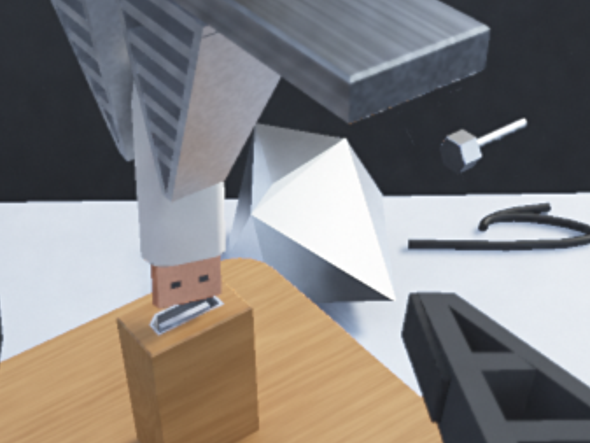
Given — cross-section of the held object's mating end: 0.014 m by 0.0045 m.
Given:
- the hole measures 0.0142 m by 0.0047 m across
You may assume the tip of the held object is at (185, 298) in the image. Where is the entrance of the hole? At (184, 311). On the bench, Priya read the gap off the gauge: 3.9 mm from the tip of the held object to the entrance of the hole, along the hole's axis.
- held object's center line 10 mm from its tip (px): (183, 250)
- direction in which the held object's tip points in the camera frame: [0.03, 0.92, 0.39]
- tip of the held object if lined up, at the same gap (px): (182, 297)
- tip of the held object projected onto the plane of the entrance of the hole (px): (186, 313)
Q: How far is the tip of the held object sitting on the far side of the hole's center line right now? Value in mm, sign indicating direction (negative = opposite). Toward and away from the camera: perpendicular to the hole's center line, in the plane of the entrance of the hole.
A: -1
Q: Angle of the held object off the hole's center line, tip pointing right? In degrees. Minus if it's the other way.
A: -4
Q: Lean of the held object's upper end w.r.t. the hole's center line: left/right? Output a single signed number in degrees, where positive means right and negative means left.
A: 4
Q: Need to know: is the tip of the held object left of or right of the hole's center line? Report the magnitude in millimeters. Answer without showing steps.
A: 0 mm
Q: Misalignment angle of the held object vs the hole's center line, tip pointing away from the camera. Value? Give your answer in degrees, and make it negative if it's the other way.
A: -20
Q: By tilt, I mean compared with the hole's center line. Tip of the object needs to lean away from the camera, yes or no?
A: Yes
